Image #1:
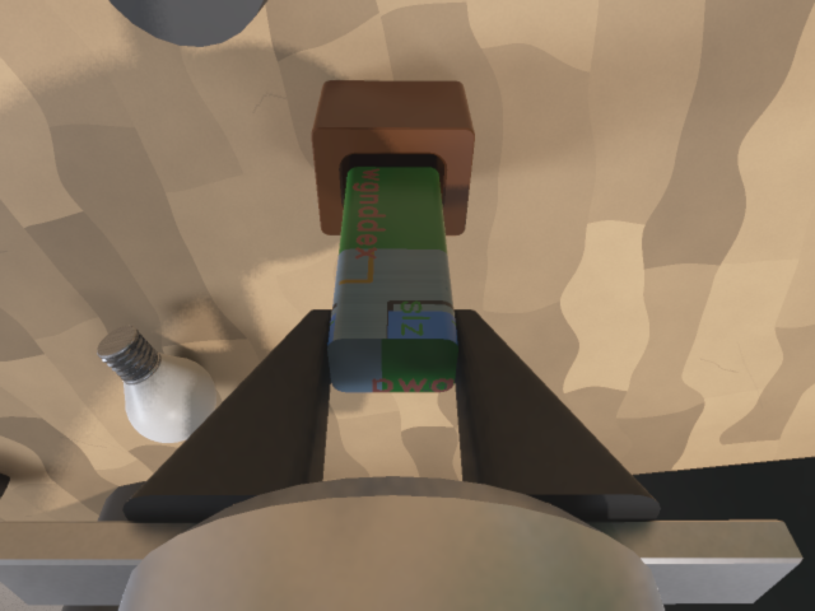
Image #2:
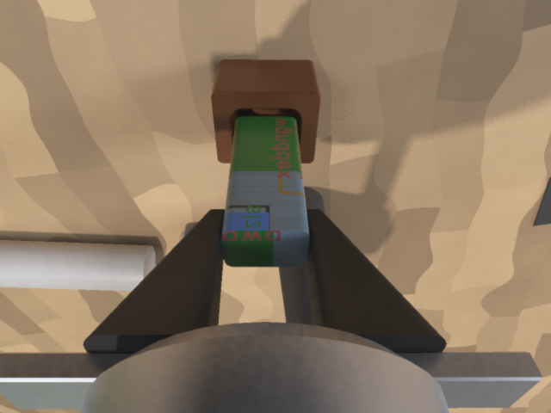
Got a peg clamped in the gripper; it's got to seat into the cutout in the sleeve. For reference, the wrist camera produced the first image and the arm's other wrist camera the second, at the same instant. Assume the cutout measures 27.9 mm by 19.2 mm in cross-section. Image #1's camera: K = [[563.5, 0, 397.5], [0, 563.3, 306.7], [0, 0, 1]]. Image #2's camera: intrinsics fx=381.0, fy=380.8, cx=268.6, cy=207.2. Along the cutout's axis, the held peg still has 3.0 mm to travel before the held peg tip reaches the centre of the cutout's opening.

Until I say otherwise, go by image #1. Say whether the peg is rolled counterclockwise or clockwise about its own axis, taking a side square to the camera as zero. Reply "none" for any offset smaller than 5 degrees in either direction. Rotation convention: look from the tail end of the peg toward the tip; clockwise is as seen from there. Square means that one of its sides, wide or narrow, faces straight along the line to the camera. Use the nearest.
none
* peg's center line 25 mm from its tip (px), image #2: [265, 171]
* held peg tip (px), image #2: [265, 134]
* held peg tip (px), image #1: [393, 193]
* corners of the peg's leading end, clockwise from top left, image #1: [346, 166], [439, 167], [436, 217], [349, 217]
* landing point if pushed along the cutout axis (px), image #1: [393, 187]
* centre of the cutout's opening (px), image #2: [265, 130]
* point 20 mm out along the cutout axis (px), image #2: [265, 159]
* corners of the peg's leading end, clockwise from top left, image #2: [234, 116], [297, 116], [294, 150], [236, 150]
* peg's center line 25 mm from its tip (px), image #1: [393, 249]

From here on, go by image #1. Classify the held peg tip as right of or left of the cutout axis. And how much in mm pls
0 mm
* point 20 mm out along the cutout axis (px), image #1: [393, 228]
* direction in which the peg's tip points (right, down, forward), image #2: [-0.01, -0.68, 0.74]
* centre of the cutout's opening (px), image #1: [393, 186]
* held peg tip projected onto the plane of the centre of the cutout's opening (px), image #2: [265, 130]

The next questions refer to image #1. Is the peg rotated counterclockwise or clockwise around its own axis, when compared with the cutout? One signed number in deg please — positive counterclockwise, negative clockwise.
0

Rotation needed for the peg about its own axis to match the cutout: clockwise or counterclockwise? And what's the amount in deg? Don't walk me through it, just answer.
0 degrees

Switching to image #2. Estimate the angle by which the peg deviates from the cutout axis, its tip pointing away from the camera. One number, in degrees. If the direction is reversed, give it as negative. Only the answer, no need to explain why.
0

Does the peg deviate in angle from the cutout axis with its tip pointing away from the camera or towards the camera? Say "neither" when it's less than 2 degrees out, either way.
neither
